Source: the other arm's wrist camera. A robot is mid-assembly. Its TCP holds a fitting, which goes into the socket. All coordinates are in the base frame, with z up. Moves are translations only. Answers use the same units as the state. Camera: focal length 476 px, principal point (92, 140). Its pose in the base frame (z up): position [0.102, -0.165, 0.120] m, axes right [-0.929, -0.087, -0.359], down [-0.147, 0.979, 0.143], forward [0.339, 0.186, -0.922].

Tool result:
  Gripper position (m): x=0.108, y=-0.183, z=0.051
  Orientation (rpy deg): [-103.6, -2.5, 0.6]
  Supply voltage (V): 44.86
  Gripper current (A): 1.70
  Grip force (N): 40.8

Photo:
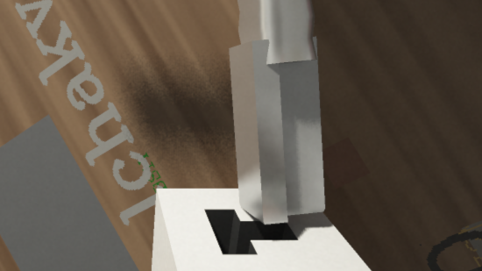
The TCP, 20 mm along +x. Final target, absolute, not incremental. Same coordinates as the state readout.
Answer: x=0.128, y=-0.183, z=0.051
